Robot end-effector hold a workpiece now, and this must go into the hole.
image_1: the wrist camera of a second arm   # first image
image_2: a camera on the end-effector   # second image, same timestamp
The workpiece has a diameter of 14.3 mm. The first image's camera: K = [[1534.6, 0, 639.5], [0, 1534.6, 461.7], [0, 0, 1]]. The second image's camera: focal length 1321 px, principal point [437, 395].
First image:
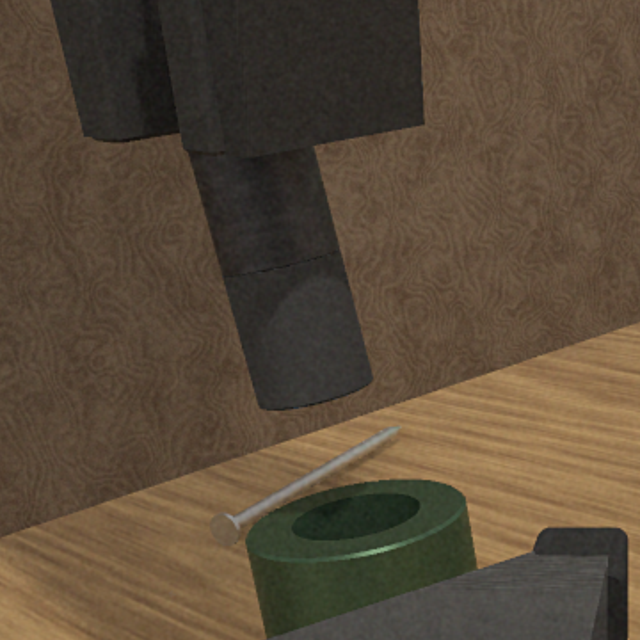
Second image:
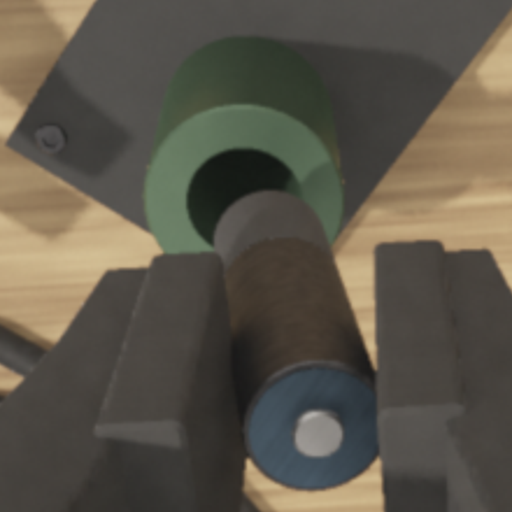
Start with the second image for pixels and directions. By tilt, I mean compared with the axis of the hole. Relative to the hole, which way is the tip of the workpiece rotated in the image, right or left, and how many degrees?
Left, 5.0 degrees
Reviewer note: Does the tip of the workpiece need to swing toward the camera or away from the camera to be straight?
The tip needs to swing 1.8° toward the camera.
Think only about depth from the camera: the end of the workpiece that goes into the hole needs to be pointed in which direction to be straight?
Toward the camera
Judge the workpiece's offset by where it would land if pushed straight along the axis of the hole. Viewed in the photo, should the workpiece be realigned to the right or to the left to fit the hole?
Left
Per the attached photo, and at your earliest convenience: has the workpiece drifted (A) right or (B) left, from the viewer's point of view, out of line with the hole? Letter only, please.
A
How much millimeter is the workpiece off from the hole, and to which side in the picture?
3.4 mm to the right
